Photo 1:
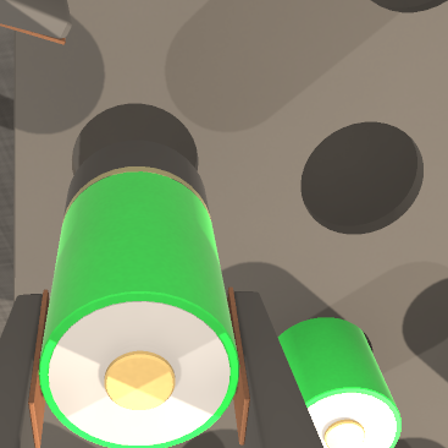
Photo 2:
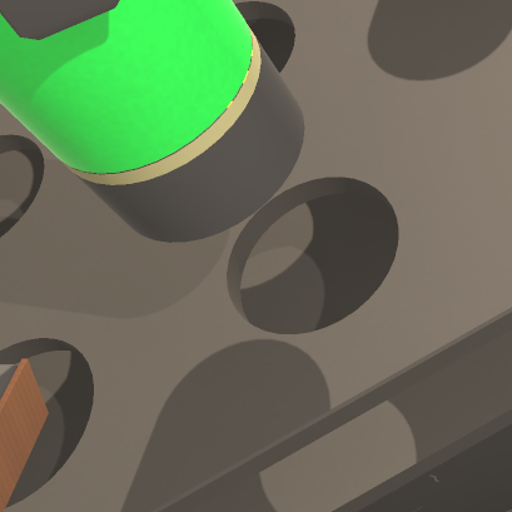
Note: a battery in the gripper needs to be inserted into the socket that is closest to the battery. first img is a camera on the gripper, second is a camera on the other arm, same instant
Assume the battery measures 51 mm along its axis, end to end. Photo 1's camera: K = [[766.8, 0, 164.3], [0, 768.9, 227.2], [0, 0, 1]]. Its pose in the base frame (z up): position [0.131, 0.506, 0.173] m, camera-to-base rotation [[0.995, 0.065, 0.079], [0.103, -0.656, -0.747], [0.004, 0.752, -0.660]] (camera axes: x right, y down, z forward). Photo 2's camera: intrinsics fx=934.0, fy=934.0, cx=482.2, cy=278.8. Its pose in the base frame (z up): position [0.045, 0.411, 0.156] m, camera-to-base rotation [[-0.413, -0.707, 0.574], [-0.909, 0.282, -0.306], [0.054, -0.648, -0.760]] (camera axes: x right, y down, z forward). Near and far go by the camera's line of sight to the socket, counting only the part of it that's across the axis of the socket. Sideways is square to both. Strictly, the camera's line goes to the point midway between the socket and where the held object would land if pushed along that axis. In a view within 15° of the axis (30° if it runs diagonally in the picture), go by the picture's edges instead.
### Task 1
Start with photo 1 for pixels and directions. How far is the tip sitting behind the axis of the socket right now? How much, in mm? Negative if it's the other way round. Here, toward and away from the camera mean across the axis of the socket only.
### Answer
-2.6
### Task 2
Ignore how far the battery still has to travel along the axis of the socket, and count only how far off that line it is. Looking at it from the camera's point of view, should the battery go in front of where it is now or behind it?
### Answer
behind
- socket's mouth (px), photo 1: (135, 164)
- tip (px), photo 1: (136, 204)
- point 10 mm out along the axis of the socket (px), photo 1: (135, 183)
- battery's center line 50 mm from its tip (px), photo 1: (139, 377)
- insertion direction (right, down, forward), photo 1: [-0.04, -0.47, 0.88]
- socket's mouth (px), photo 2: (311, 251)
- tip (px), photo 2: (210, 157)
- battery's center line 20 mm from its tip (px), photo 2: (116, 43)
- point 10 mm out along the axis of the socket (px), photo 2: (281, 213)
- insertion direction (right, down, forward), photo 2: [0.27, 0.51, 0.82]
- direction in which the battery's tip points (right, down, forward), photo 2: [0.27, 0.51, 0.82]
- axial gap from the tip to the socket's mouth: 24.8 mm
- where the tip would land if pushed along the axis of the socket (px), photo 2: (296, 260)
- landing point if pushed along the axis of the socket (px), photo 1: (136, 152)
